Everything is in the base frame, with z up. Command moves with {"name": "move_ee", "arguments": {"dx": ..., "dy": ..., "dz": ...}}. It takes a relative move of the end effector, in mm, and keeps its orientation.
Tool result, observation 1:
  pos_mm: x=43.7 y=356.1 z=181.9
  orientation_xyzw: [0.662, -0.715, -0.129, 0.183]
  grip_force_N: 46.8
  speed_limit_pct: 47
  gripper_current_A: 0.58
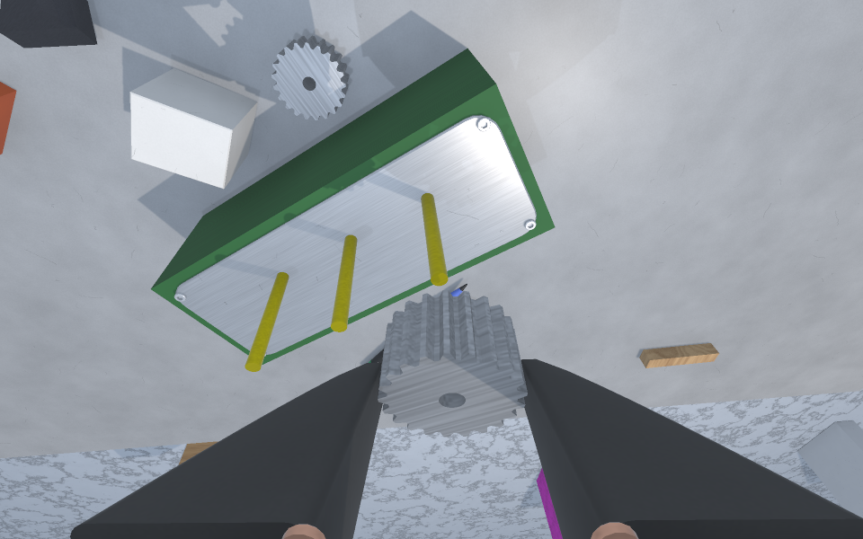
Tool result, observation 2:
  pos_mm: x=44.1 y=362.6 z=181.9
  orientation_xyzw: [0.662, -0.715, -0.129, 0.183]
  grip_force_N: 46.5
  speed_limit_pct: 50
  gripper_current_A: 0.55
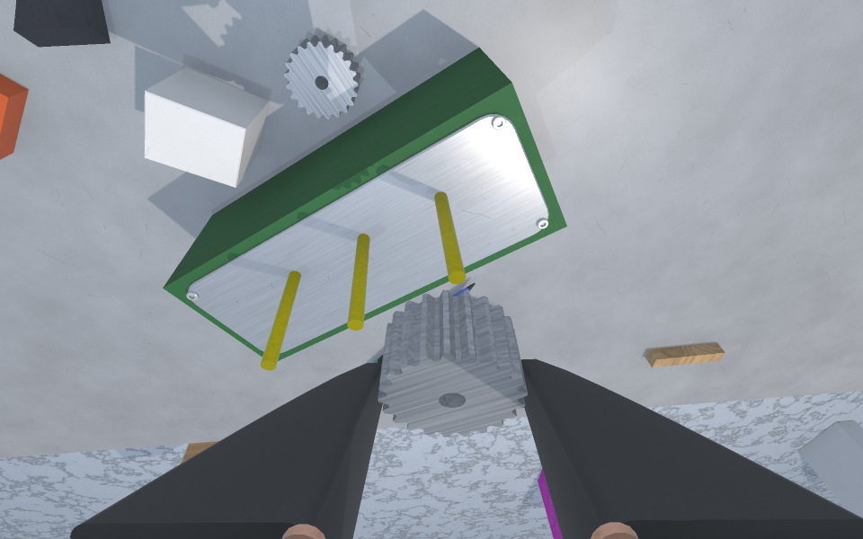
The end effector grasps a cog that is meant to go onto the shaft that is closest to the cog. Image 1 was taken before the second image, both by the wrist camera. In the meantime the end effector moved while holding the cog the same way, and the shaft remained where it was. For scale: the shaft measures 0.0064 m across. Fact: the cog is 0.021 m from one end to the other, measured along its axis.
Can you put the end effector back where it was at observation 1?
{"name": "move_ee", "arguments": {"dx": -0.4, "dy": -6.5, "dz": 0.0}}
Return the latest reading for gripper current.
0.55 A
